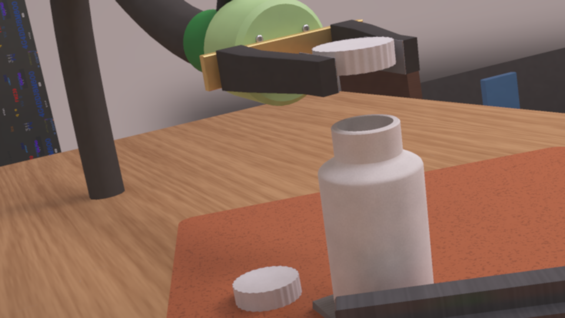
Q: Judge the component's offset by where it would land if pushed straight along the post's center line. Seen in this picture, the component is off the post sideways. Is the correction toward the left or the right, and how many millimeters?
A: Toward the right, 2.1 mm
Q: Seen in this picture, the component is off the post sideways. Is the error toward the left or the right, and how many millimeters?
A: Toward the left, 2.1 mm
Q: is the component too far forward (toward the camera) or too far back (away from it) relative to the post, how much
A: too far back, 5.2 mm
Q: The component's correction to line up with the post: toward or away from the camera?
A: Toward
